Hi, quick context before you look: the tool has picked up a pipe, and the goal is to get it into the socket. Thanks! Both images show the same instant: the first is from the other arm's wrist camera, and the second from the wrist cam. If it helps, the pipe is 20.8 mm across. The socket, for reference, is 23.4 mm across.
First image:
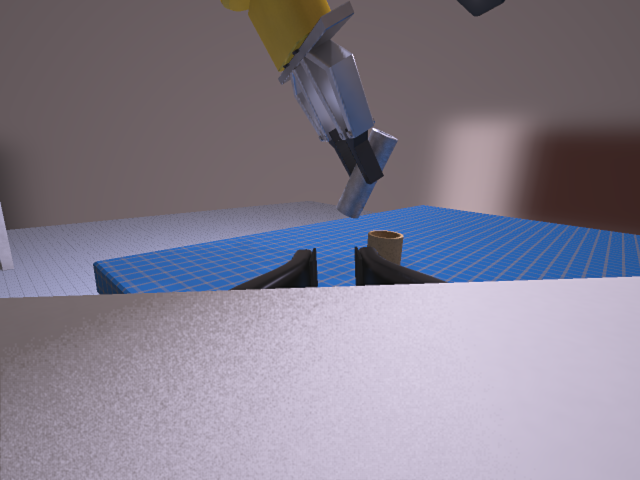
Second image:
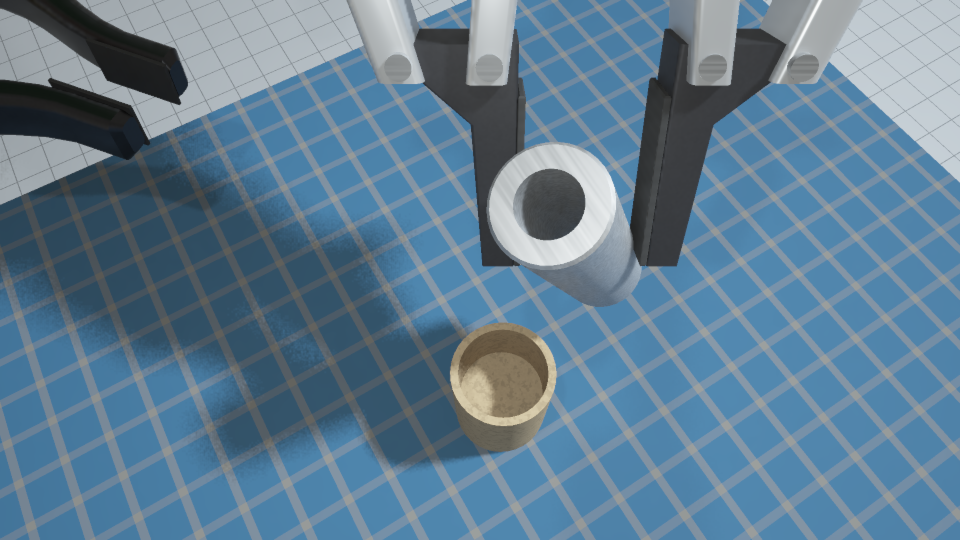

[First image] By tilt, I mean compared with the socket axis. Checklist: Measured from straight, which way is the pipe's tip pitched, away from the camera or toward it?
The tip is pitched 9° away from the camera.
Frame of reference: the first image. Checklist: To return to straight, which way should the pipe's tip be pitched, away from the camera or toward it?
The tip should be pitched 9° toward the camera.
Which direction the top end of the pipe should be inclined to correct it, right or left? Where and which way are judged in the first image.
It should be inclined to the left.
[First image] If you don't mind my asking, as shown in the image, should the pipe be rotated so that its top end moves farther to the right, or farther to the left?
Its top end should move 22° farther to the left.
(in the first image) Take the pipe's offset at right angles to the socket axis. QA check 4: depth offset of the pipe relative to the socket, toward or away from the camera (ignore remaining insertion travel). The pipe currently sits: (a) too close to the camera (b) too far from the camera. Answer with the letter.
b
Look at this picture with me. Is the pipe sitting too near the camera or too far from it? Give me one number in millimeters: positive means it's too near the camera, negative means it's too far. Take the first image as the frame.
-12.3 mm
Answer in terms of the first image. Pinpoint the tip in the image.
[347, 211]
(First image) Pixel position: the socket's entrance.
[385, 234]
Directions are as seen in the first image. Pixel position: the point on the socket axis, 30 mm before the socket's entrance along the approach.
[389, 196]
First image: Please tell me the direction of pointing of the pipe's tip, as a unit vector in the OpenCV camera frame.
[-0.38, 0.82, 0.42]
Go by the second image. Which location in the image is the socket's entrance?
[503, 372]
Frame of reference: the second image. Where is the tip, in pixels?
[599, 266]
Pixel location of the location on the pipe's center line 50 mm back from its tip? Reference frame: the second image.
[567, 226]
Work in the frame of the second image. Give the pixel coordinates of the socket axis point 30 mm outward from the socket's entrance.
[506, 333]
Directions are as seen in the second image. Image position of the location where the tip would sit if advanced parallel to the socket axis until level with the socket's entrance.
[592, 287]
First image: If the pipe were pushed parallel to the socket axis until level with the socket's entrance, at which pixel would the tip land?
[346, 227]
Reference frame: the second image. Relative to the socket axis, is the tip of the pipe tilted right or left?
Right
